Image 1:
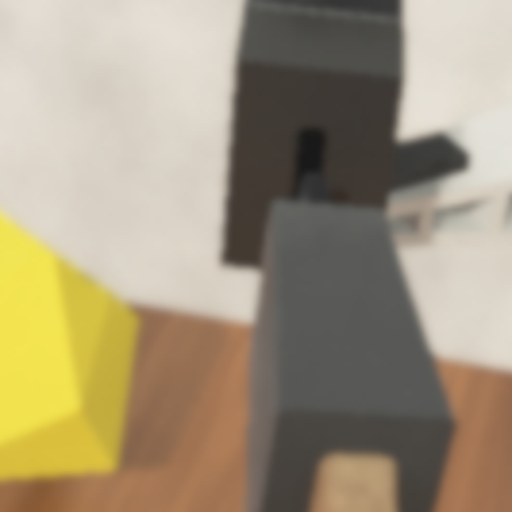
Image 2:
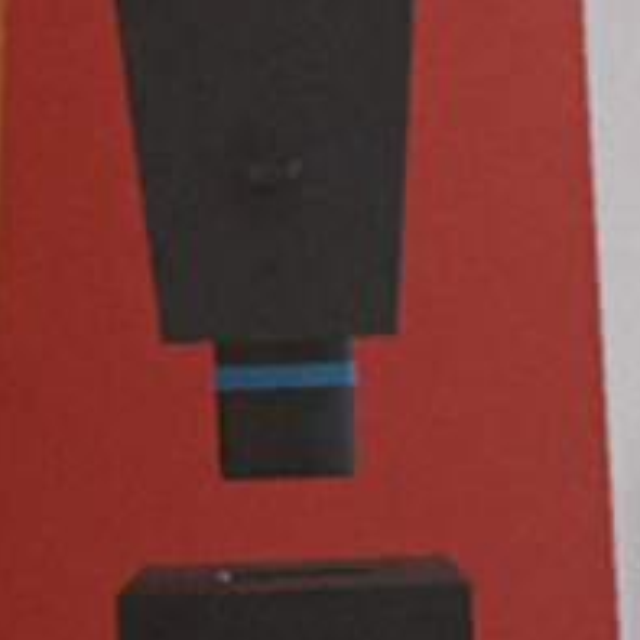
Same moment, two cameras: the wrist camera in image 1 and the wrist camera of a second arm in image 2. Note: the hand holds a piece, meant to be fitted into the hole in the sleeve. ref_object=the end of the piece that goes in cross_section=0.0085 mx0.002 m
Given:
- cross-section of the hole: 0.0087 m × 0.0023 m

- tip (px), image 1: (307, 216)
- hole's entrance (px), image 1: (309, 176)
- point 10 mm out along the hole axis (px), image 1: (304, 244)
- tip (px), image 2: (288, 476)
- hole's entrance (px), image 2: (293, 573)
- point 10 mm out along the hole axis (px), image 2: (286, 409)
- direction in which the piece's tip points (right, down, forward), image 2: [0.04, 0.99, 0.10]
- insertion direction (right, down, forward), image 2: [0.04, 1.00, -0.01]
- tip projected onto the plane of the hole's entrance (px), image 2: (292, 573)
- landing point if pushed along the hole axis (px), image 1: (310, 176)

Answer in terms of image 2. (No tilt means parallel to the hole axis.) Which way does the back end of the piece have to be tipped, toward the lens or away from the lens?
Away from the lens
